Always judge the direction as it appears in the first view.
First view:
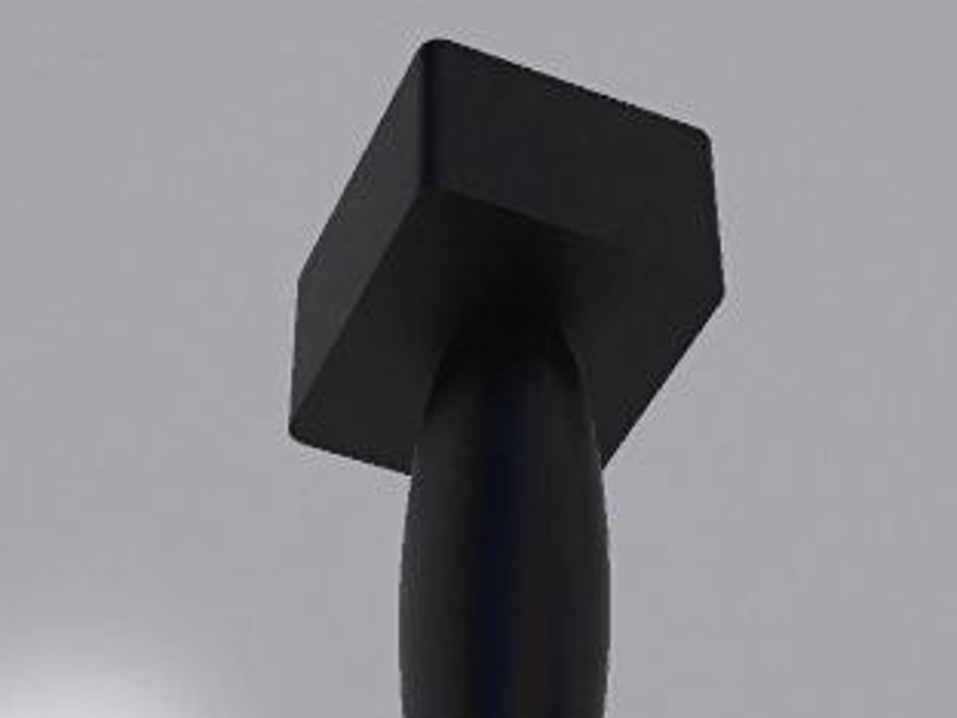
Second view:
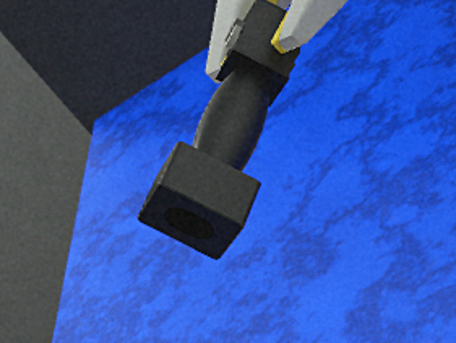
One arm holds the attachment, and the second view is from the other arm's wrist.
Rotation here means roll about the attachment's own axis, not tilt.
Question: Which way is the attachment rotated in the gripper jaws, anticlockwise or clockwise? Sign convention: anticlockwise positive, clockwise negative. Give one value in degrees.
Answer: -24.0
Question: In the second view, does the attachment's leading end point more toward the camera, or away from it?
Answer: toward
